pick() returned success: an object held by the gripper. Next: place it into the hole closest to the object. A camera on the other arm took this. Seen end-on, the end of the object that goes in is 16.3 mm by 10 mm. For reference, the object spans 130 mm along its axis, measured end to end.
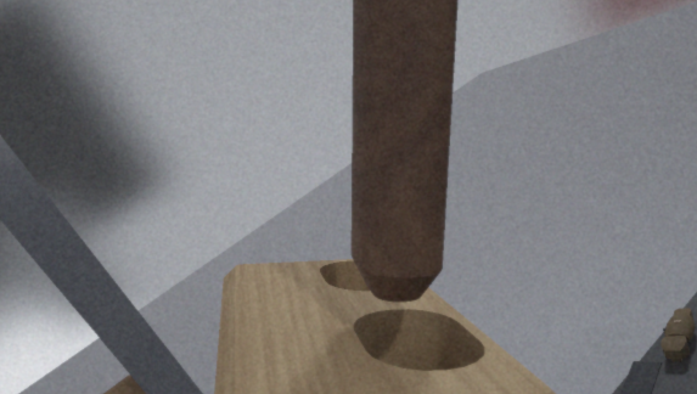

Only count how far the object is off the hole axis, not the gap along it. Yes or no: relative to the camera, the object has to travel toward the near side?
Yes
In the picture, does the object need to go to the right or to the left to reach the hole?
It needs to go to the right.
